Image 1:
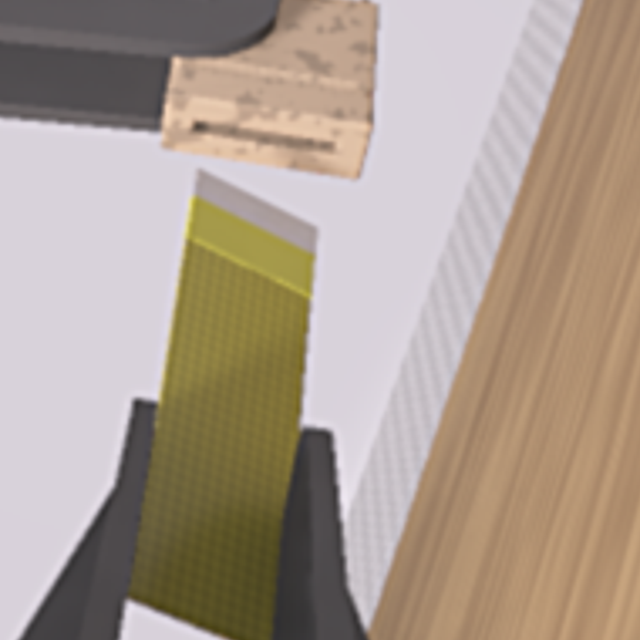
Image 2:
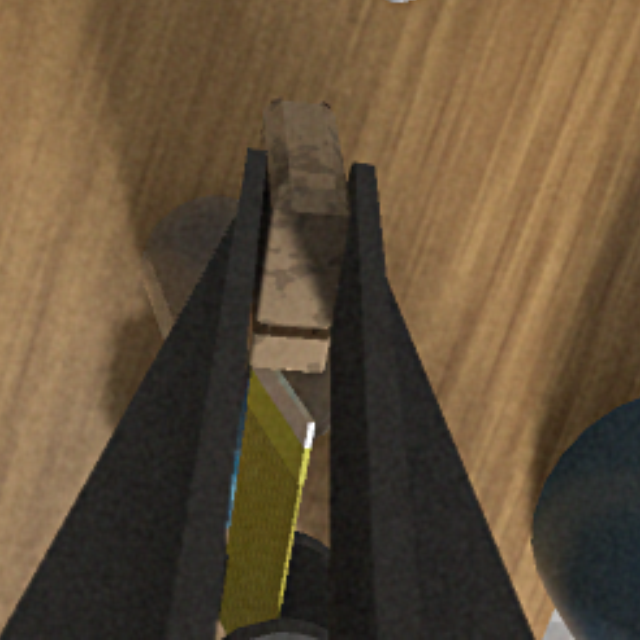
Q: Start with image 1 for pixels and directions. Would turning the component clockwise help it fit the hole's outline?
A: No.
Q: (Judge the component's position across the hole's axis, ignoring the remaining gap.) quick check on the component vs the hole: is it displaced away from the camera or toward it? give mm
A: toward the camera, 1.8 mm
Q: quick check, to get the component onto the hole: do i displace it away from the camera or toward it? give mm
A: away from the camera, 1.8 mm
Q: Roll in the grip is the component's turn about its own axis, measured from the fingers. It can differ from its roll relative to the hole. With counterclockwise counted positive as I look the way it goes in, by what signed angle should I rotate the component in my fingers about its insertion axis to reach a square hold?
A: 24°
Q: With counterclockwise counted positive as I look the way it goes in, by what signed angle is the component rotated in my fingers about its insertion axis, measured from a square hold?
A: -24°
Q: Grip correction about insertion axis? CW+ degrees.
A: -24°
